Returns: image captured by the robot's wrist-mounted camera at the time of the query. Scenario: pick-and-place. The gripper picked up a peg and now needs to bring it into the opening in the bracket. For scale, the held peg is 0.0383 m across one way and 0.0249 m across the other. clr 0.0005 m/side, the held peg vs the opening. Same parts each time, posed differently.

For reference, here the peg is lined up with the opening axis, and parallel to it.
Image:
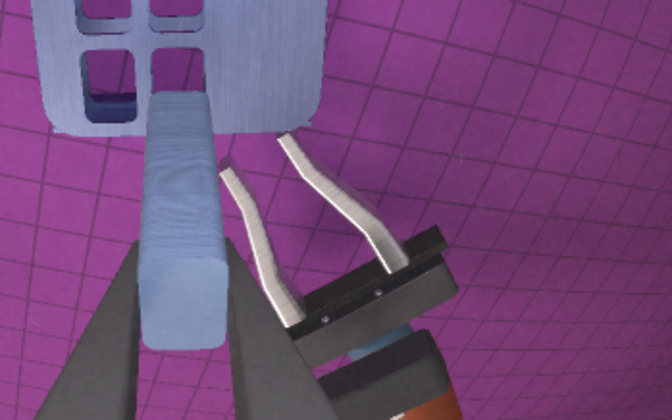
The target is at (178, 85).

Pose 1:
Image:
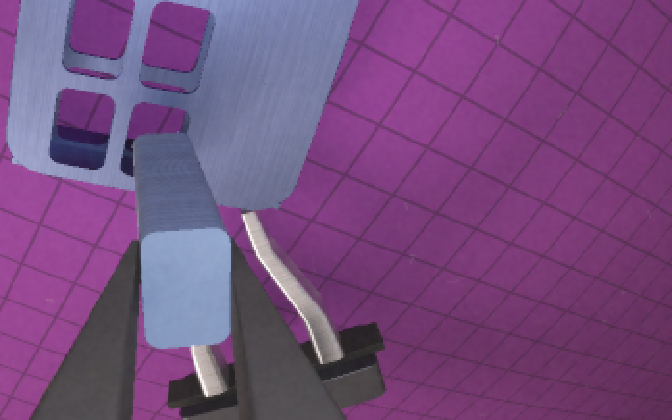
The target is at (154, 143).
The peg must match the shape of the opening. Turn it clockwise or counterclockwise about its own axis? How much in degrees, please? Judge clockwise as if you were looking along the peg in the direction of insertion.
13° clockwise

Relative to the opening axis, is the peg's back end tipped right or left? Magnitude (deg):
4° right

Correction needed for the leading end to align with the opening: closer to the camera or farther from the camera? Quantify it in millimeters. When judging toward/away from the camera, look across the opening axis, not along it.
6 mm closer

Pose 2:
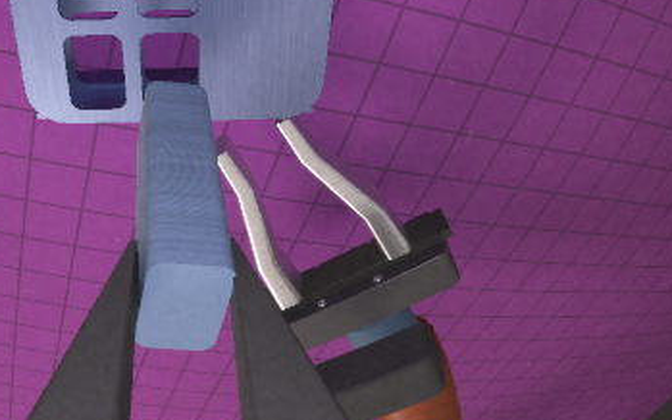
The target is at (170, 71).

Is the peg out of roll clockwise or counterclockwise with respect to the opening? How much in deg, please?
10° clockwise

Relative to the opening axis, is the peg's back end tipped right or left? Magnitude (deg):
2° right

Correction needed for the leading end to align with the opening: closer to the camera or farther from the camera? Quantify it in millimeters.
8 mm closer

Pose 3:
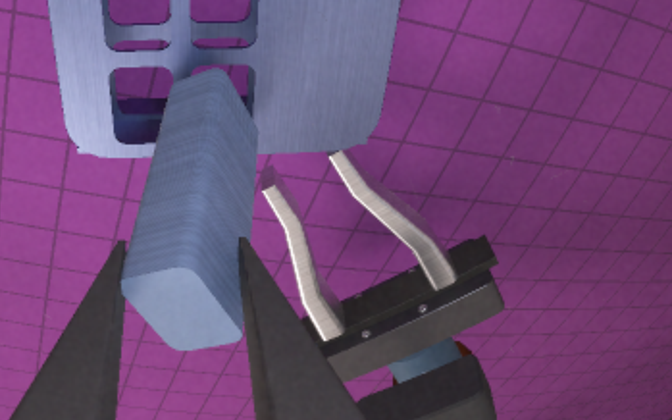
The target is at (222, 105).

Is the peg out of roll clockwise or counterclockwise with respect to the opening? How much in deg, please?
27° counterclockwise

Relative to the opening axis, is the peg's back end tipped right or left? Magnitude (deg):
9° left

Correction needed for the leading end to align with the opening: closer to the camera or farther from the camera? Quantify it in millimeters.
1 mm farther

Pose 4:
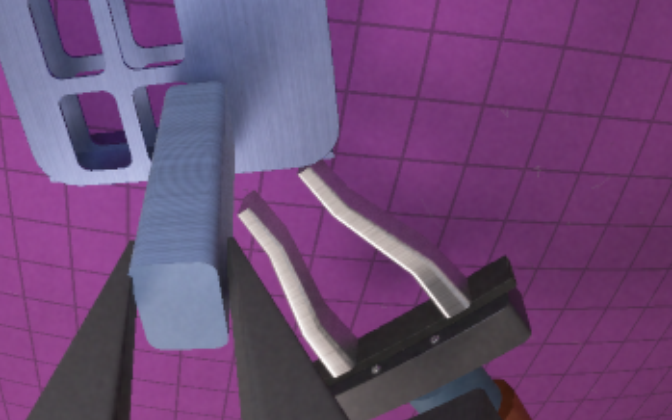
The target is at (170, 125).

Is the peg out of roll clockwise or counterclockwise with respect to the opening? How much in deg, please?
3° clockwise

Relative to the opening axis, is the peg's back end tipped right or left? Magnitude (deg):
3° right

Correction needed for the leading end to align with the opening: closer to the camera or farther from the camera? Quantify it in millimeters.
5 mm farther
